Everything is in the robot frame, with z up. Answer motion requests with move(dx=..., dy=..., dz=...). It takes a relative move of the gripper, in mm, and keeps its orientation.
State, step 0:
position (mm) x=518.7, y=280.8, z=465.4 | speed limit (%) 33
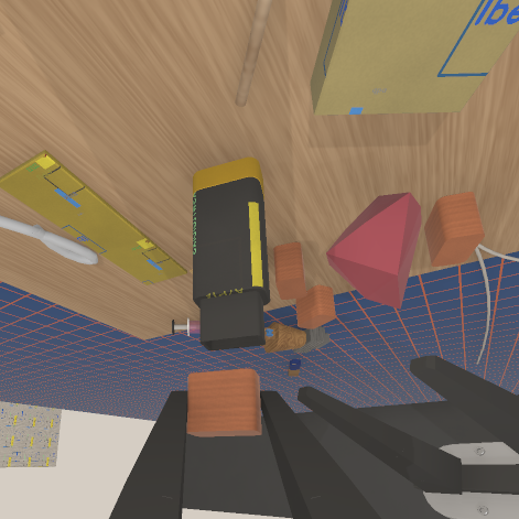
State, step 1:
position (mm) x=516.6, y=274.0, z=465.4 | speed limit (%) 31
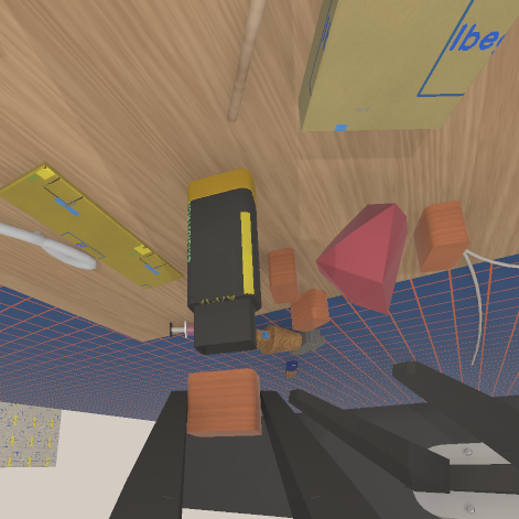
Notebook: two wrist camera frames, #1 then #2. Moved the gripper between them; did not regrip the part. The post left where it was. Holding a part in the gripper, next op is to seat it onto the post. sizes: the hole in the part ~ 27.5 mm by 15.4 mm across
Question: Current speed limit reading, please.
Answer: 31%
